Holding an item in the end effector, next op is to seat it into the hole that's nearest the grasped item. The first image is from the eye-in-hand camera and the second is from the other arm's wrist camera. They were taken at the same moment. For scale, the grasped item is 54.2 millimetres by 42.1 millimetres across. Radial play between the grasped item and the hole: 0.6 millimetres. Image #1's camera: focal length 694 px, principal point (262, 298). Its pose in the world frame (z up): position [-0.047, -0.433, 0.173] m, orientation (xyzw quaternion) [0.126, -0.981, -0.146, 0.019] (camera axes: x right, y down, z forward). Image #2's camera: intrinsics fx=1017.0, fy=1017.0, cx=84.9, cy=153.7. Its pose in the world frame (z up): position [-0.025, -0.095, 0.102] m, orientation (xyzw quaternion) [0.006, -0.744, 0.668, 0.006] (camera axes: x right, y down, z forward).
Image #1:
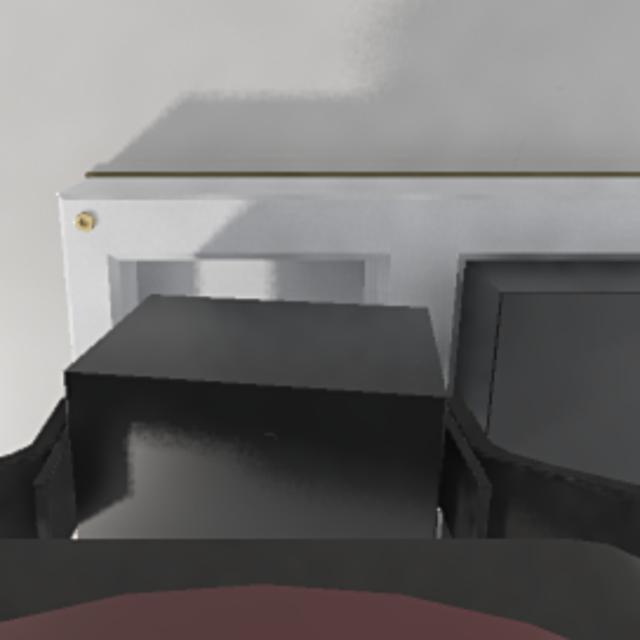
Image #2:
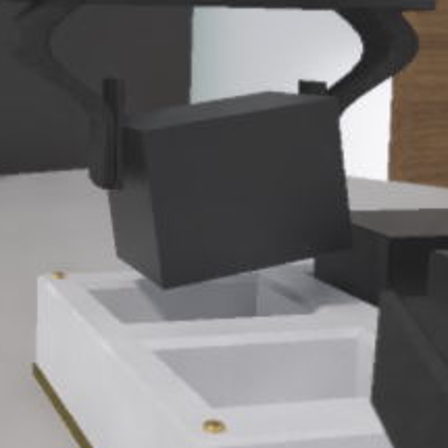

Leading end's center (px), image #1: (284, 399)
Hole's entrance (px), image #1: (249, 358)
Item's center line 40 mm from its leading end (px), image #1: (248, 511)
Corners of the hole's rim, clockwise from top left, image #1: (116, 262), (380, 262), (371, 446), (128, 446)
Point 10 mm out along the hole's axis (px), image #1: (248, 376)
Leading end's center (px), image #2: (229, 254)
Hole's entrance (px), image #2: (198, 296)
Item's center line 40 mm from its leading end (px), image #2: (211, 113)
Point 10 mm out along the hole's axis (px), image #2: (200, 261)
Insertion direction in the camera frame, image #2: [-0.02, 0.99, 0.11]
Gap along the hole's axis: 13 mm
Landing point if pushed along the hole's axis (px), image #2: (228, 298)
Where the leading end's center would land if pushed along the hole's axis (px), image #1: (282, 374)
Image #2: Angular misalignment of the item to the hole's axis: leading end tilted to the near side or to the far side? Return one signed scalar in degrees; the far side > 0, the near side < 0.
3
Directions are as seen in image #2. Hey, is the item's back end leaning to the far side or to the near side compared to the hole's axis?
Near side
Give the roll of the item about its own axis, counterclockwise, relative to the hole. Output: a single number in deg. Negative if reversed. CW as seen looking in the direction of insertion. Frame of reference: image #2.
0
